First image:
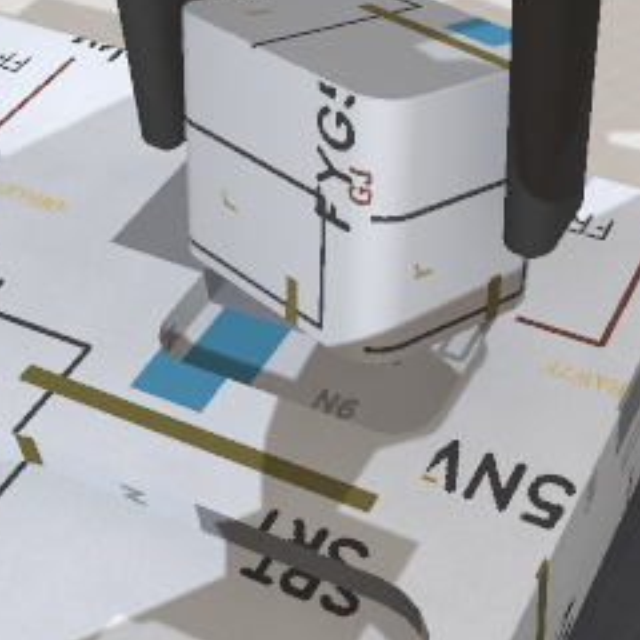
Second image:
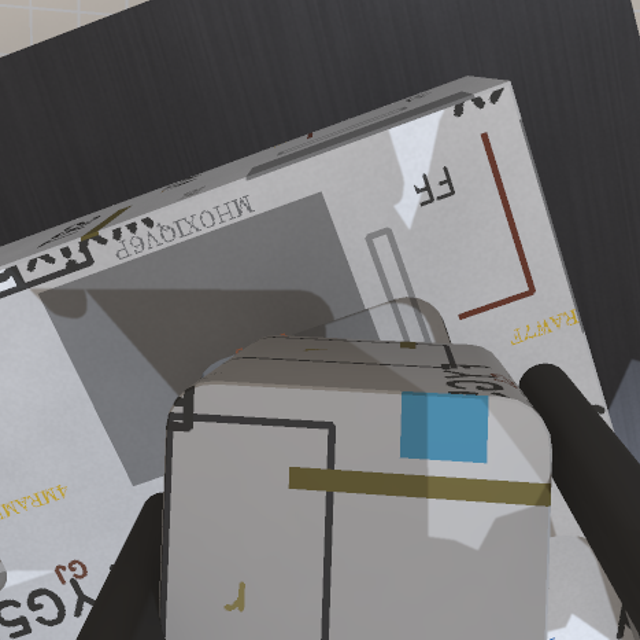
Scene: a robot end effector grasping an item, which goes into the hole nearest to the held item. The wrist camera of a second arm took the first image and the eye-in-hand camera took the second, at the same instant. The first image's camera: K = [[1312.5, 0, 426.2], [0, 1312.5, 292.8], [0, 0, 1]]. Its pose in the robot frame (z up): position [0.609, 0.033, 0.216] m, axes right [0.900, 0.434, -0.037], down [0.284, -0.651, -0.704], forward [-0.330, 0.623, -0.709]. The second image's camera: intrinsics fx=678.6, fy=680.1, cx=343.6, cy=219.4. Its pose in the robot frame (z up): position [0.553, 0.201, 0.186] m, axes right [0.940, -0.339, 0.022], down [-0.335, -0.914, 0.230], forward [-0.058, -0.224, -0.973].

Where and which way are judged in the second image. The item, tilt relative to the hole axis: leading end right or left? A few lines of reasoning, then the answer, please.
Leading end at (368, 438)
30 mm back along its center line: (354, 516)
If it were straight, that would be at (383, 580)
The difference has a component of 25.2 px left
At about 8.73 px/mm, that's 25.2 / 8.73 = 2.9 mm
Its back end leans asin(2.9 / 30) = 6° that way, so its leading end points right
=> Right
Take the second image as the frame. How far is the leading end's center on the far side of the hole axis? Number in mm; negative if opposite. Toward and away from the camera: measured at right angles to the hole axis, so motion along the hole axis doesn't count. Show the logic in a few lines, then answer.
The second image: leading end at (368, 438), hole at (341, 414)
The first image: leading end at (354, 271), hole at (332, 314)
Let g be the gap along the axis, d the offset away from the second image's camera, and s the offset to the right in the second image
s ≈ 4.3 mm
In the second image it looks 3.8 mm out along the axis: 0.49 g + 0.87 d - 0.03 s = 3.8
In the first image it looks 5.5 mm out along the axis: 0.7 g - 0.46 d - 0.55 s = 5.5
Solving: g = 10.4 mm, d = -1.3 mm
=> -1.3
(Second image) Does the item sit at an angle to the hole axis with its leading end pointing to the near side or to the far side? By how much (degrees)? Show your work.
Leading end at (368, 438)
30 mm back along its center line: (354, 516)
If it were straight, that would be at (383, 580)
The difference has a component of 58.4 px to the near side
At about 7.53 px/mm, that's 58.4 / 7.53 = 7.8 mm
Its back end leans asin(7.8 / 30) = 15° that way, so its leading end points to the far side
=> Far side, 15 degrees
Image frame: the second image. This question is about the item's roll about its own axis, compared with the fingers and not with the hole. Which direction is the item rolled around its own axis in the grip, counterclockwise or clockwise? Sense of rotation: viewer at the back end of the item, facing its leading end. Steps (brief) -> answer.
Across its leading end, its midline runs from (239, 430) to (502, 446)
Square in the fingers, that would run from (246, 478) to (494, 396)
So it's rolled about 21° clockwise
=> Clockwise
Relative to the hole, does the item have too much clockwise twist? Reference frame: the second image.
Yes.
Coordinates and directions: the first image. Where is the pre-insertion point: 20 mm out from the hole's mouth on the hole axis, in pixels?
(319, 211)
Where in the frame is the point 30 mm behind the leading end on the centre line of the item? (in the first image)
(363, 65)
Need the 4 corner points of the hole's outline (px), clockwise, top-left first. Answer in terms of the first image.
(261, 204), (517, 282), (418, 447), (140, 347)
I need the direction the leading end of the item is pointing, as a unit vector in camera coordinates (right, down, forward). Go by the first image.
[-0.06, 0.86, 0.50]
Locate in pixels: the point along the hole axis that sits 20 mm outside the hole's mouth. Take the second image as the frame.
(343, 485)
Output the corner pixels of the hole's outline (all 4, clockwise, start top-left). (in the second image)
(185, 372), (431, 286), (490, 455), (258, 532)
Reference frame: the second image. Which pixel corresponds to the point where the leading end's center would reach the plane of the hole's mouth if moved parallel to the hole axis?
(365, 405)
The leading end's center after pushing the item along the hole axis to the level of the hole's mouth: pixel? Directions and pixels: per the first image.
(360, 322)
